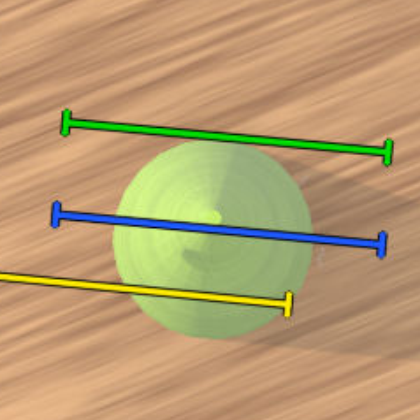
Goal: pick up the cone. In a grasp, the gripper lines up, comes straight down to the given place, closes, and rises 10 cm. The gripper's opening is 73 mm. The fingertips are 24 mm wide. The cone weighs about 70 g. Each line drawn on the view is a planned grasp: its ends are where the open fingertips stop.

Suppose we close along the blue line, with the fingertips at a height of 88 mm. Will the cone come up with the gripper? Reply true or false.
true
